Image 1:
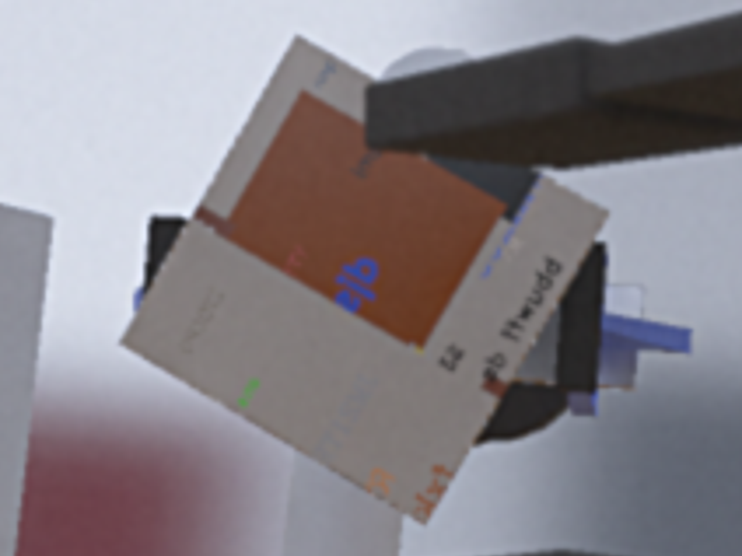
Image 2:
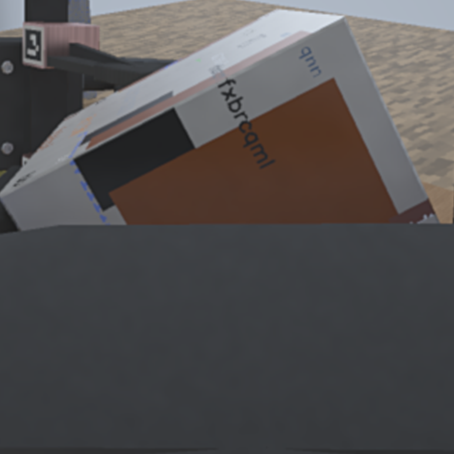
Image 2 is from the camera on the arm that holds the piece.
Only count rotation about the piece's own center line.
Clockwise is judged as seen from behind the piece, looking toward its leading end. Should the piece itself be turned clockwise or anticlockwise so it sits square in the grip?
clockwise

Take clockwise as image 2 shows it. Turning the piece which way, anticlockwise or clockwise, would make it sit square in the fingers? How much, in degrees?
26 degrees clockwise

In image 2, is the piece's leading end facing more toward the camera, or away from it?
away

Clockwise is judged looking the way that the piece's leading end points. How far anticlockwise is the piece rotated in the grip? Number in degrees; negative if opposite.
26
